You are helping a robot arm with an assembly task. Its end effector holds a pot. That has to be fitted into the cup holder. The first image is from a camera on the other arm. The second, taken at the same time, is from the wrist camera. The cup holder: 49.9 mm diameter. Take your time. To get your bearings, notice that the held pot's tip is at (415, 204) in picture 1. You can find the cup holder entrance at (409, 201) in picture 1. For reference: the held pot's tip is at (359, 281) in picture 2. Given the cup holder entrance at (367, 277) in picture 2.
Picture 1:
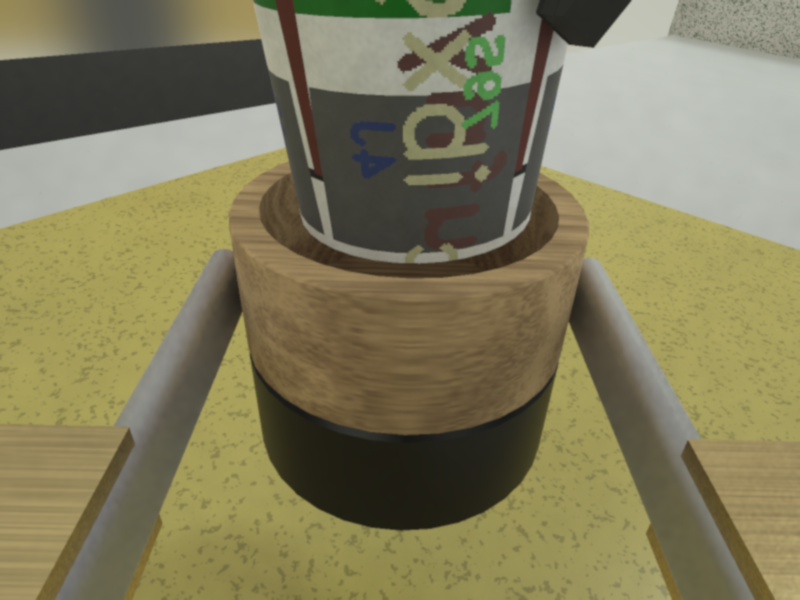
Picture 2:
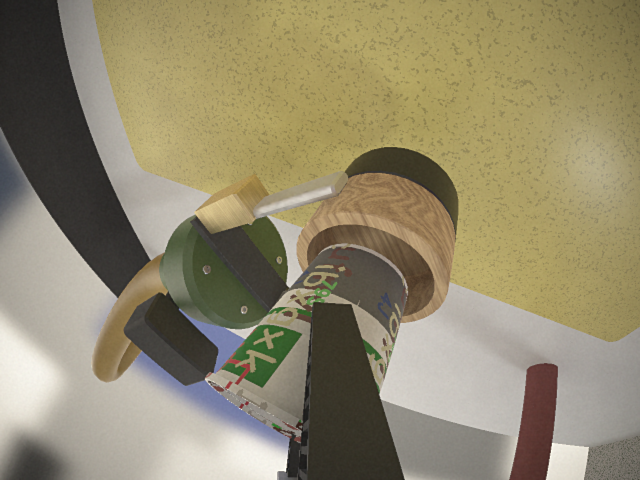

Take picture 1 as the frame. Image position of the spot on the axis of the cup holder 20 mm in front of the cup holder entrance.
(413, 77)
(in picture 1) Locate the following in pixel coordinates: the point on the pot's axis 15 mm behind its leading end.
(414, 111)
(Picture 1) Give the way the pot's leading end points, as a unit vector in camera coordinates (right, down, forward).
[0.02, 0.82, 0.57]
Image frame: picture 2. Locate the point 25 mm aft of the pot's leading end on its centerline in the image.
(331, 336)
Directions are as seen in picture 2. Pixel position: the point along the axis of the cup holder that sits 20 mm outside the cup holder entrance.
(348, 322)
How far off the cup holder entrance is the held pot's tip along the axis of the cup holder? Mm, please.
1.0 mm
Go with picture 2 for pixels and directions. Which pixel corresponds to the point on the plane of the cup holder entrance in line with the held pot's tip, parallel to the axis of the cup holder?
(360, 280)
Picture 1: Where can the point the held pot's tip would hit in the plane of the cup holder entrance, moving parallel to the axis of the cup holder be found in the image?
(414, 210)
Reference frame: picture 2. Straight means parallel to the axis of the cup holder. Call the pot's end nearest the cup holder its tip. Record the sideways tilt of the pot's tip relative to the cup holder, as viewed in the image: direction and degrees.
Right, 2.3°
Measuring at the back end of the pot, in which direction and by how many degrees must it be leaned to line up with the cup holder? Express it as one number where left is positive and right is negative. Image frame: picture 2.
-2.3°
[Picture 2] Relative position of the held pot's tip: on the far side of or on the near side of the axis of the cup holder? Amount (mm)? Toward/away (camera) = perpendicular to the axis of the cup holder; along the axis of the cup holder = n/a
2.9 mm to the far side
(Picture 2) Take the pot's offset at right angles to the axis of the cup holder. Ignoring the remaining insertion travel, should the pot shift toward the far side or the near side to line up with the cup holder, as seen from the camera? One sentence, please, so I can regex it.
It should shift toward the near side.
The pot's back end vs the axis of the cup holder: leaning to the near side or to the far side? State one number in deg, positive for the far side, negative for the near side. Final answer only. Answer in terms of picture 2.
-1.2
